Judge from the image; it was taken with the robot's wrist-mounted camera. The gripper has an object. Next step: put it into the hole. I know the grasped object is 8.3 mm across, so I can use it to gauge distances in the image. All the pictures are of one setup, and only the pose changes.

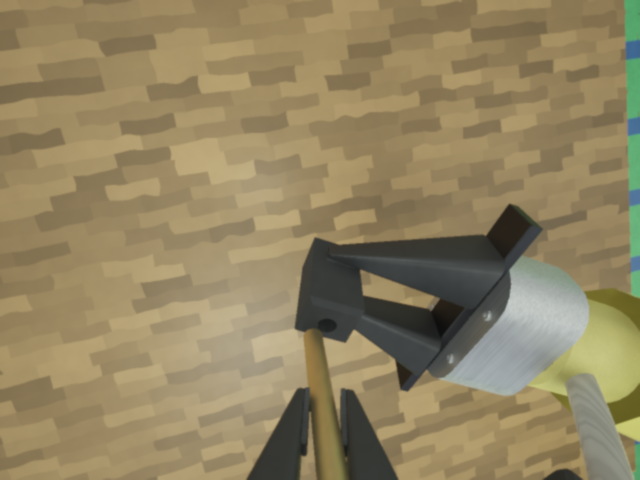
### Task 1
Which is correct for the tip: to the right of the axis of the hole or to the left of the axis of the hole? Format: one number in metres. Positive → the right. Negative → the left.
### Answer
-0.006

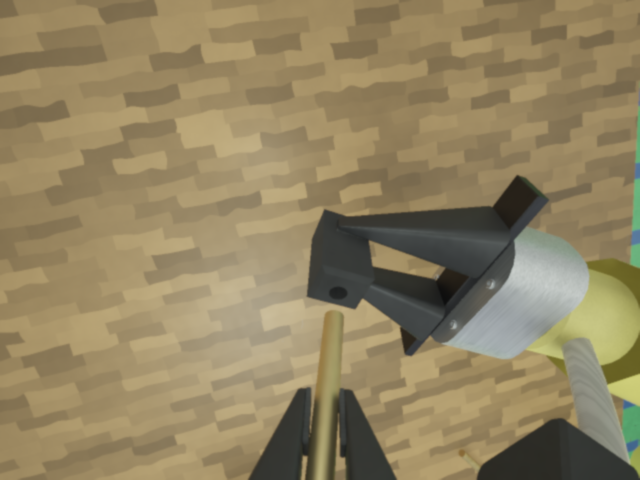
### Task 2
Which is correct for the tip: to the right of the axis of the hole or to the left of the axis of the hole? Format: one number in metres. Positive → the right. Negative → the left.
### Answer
-0.002

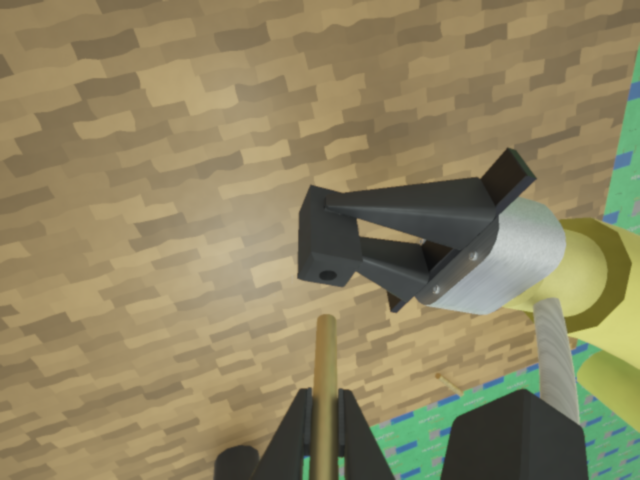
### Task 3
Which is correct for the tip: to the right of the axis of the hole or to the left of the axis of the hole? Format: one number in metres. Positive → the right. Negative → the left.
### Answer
-0.002

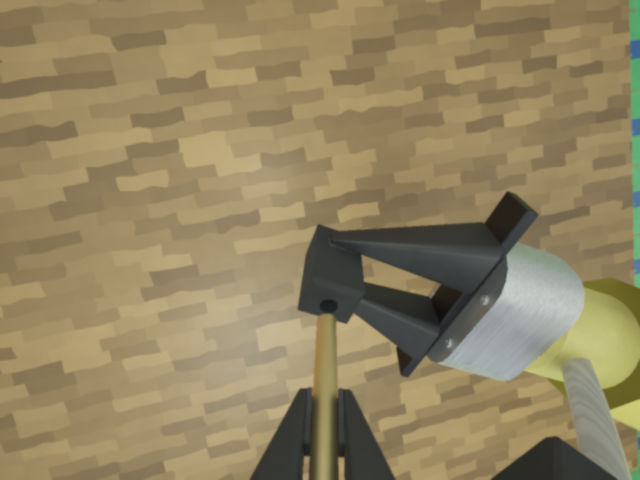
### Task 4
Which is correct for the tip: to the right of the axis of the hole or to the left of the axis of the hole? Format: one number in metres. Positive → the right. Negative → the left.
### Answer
-0.001

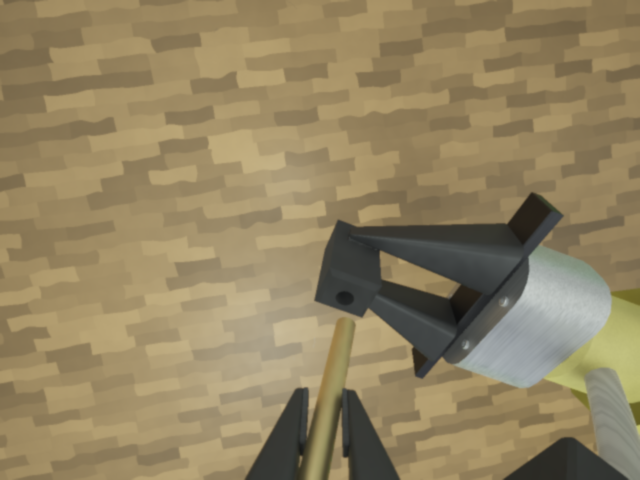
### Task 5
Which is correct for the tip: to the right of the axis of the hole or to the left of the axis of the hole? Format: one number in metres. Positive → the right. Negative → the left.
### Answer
+0.001

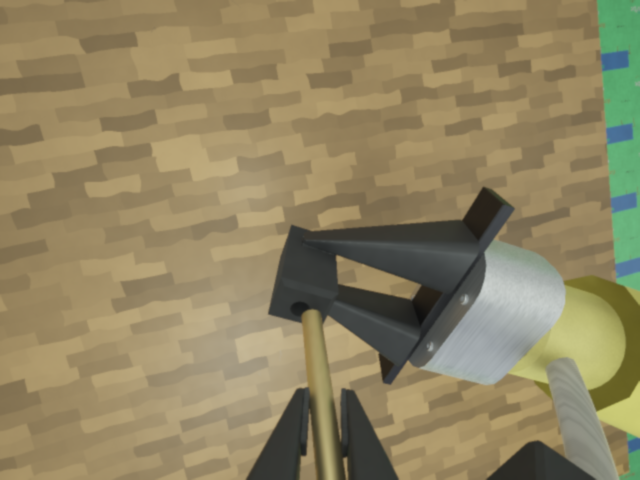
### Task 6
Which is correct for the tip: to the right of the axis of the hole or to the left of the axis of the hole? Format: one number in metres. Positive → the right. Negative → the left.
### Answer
+0.005

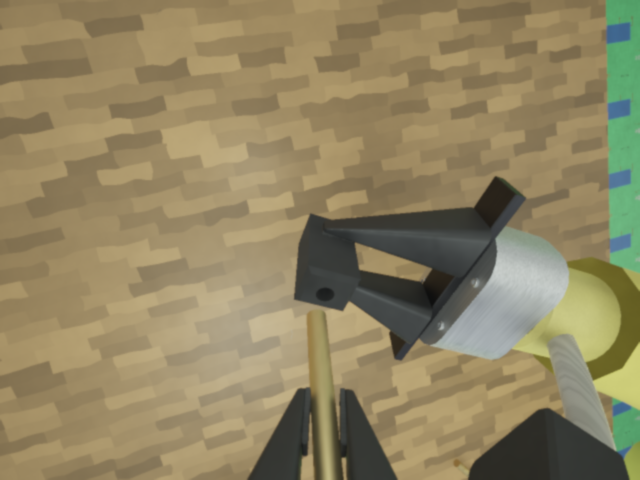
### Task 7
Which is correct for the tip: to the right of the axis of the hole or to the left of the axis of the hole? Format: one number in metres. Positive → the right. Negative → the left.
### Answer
-0.004

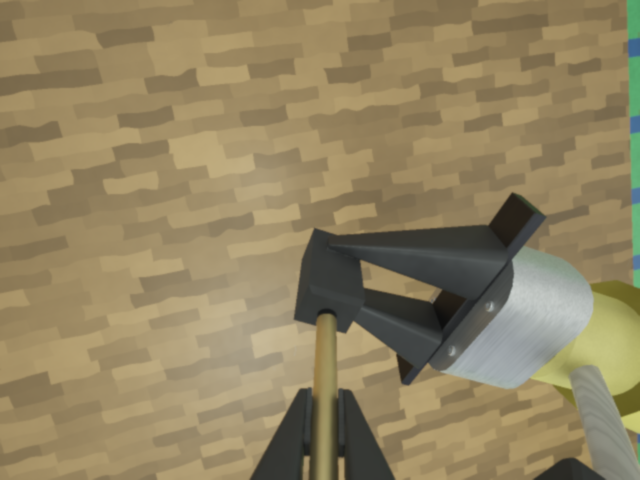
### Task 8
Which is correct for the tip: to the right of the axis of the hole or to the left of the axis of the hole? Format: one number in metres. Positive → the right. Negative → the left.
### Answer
0.000
